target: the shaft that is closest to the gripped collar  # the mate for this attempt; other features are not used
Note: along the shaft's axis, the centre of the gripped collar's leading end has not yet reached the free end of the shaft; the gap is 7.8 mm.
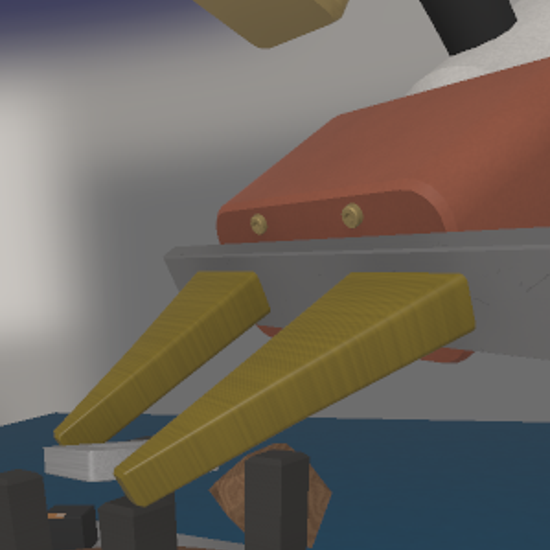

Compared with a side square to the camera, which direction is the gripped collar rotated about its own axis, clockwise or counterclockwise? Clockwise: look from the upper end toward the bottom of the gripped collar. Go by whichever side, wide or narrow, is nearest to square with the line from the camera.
counterclockwise
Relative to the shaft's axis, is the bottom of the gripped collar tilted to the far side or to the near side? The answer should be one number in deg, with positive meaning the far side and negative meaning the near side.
-8
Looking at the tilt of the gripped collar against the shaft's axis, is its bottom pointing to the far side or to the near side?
near side
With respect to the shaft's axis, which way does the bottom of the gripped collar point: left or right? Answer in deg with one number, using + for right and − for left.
-2
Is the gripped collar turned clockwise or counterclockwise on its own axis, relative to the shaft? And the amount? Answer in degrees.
16 deg clockwise
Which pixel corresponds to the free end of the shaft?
(134, 500)
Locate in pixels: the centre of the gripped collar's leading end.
(127, 471)
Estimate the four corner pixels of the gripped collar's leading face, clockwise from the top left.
(43, 473), (156, 463), (221, 470), (90, 482)
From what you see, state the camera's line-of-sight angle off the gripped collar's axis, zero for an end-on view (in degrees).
85
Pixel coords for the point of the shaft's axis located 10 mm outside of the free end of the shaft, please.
(131, 462)
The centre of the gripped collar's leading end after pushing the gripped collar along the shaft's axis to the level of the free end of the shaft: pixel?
(129, 501)
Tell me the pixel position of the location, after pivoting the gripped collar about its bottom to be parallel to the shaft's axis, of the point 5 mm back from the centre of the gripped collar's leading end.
(126, 452)
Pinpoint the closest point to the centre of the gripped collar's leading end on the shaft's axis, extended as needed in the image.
(132, 470)
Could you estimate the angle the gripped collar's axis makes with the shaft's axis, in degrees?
8
